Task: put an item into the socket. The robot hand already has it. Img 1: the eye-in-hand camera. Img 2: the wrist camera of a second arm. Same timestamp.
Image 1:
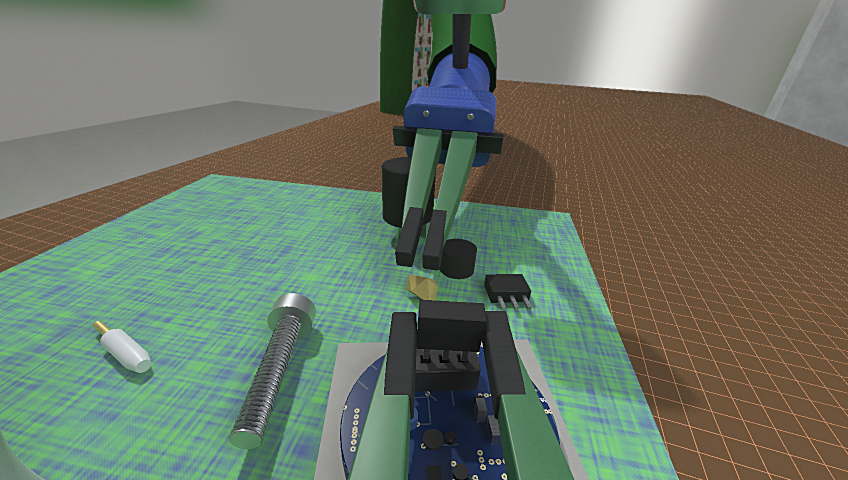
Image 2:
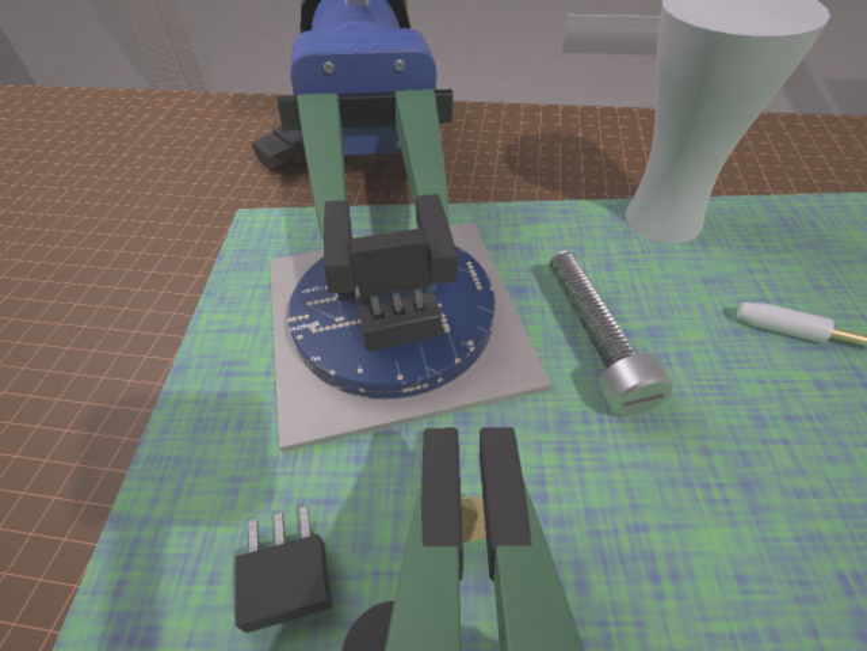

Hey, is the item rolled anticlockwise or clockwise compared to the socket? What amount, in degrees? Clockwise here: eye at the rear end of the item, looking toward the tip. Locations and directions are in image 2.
clockwise, 5°
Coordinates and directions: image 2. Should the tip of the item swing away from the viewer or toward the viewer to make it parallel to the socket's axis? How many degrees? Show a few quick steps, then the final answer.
If it were straight, the item would be seen about 43° from end-on
It's seen about 51° from end-on
Its rear end leans 51 - 43 = 8° away from the viewer, so its tip points toward the viewer
Answer: away, 8°
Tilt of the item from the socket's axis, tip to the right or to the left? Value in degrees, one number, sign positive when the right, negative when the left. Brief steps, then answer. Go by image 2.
Tip at (398, 309)
30 mm back along its center line: (387, 240)
If it were straight, that would be at (390, 247)
The difference has a component of 2.2 px to the left
At about 3.03 px/mm, that's 2.2 / 3.03 = 0.7 mm
Its rear end leans asin(0.7 / 30) = 1° that way, so its tip points to the right
Answer: +1
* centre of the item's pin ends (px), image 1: (444, 357)
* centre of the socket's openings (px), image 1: (444, 358)
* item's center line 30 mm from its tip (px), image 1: (452, 310)
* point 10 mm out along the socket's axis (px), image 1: (445, 341)
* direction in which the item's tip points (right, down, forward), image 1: [-0.06, 0.79, 0.61]
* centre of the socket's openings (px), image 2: (399, 310)
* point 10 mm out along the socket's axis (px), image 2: (396, 291)
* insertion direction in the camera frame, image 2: [0.04, 0.65, 0.76]
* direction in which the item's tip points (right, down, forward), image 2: [0.08, 0.75, 0.66]
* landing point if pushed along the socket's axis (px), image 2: (398, 310)
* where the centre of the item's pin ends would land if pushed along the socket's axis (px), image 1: (444, 358)
